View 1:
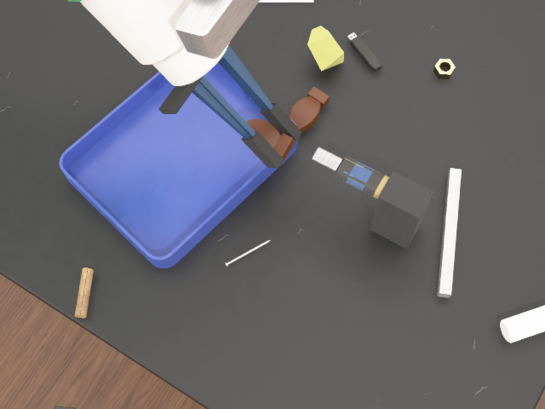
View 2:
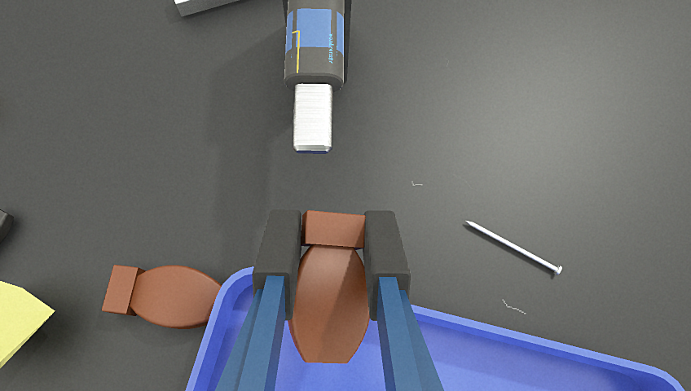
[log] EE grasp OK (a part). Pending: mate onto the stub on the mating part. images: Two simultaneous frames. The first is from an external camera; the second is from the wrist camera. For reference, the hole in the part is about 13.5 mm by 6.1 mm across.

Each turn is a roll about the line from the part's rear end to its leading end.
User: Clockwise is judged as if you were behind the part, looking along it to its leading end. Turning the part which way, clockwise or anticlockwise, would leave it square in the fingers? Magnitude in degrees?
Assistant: Anticlockwise, 11 deg
